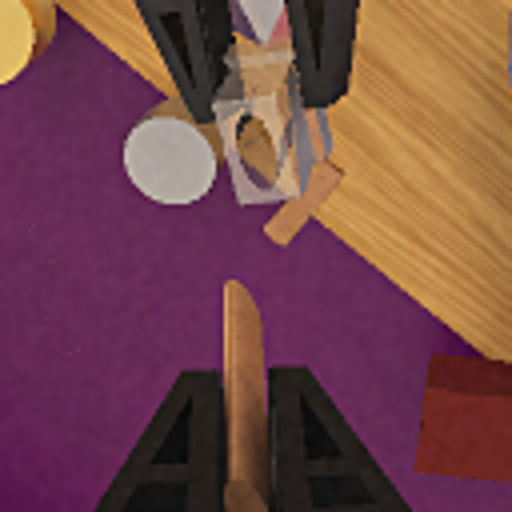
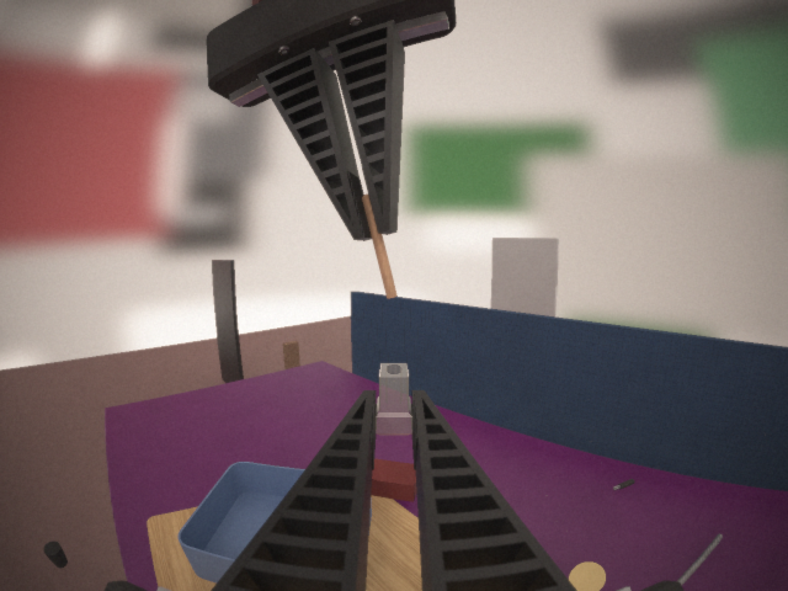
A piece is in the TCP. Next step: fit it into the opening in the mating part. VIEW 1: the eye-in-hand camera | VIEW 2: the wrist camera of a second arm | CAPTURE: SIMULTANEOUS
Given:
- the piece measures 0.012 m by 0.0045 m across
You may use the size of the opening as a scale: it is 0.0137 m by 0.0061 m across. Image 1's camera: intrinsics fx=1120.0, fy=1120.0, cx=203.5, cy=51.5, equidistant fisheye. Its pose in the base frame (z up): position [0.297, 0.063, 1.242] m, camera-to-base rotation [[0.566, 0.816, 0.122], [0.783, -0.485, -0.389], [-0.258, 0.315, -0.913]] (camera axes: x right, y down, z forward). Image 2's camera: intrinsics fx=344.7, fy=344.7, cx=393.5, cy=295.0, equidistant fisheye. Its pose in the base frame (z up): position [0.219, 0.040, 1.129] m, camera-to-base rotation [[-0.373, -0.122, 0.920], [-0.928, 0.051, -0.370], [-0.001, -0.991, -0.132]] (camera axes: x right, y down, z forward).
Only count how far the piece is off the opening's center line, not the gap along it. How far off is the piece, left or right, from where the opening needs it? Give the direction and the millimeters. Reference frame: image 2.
0.7 mm left

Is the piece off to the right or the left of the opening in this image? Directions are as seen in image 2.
The left

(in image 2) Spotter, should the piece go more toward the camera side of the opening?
Yes

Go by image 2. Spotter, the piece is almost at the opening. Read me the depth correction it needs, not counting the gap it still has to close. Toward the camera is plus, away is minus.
+12.4 mm

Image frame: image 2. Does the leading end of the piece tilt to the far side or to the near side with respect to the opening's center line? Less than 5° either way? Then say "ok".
ok

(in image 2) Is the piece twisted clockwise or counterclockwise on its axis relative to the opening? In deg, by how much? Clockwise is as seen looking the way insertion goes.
Counterclockwise, 3°

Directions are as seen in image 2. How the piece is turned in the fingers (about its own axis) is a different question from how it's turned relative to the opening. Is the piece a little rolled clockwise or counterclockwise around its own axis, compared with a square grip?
Counterclockwise
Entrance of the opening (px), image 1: (256, 152)
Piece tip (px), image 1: (242, 314)
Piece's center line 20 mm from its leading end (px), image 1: (245, 398)
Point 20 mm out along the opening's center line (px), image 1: (228, 215)
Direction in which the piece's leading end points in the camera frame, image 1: [0.01, -0.32, 0.95]
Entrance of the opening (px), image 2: (393, 369)
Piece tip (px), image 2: (392, 296)
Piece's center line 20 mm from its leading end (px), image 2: (380, 249)
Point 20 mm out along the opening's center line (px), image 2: (393, 318)
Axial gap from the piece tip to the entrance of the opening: 27.0 mm
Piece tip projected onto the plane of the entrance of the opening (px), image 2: (392, 360)
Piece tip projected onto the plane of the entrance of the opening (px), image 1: (278, 219)
